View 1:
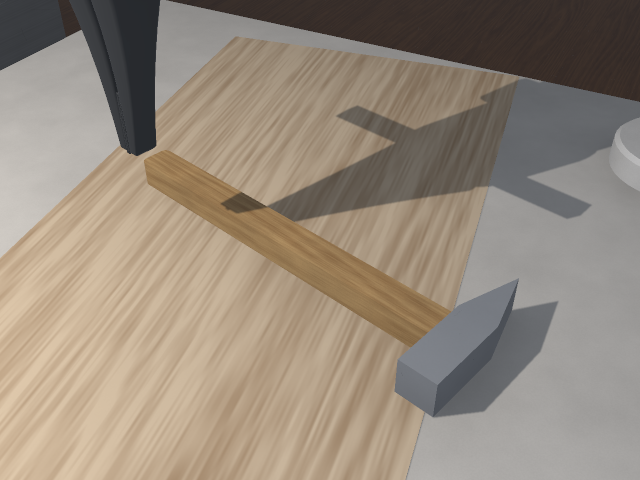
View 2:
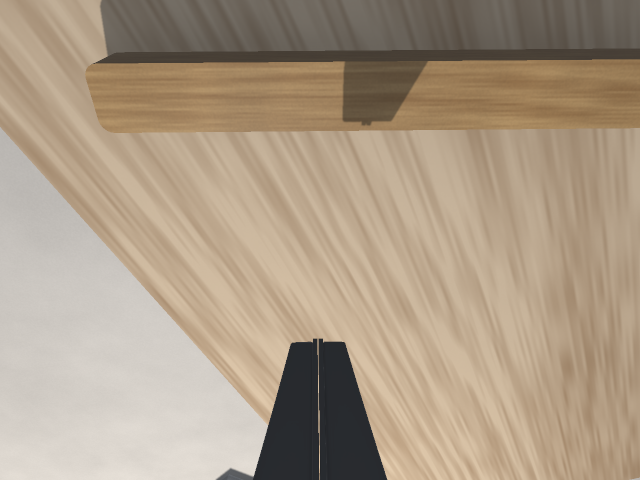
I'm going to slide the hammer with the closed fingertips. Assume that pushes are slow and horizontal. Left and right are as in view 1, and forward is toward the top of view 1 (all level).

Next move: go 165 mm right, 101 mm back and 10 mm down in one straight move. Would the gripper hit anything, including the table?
No
